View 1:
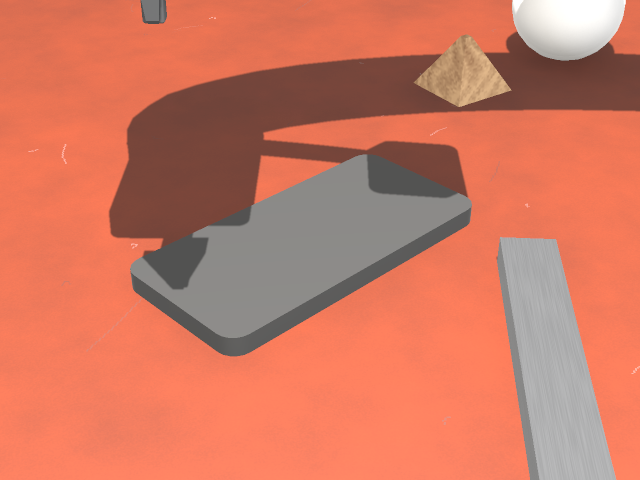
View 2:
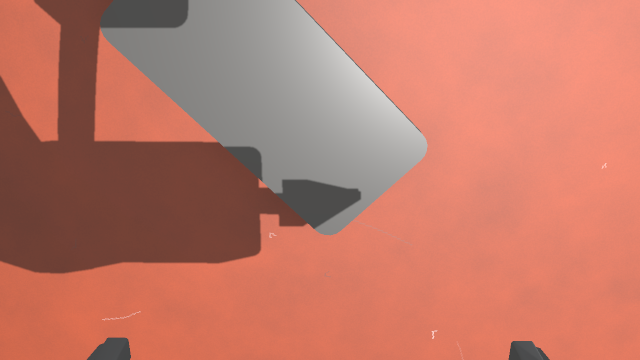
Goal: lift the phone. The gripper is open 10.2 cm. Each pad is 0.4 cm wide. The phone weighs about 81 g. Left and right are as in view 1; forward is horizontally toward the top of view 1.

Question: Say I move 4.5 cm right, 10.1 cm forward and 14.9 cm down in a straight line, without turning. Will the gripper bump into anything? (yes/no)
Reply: yes
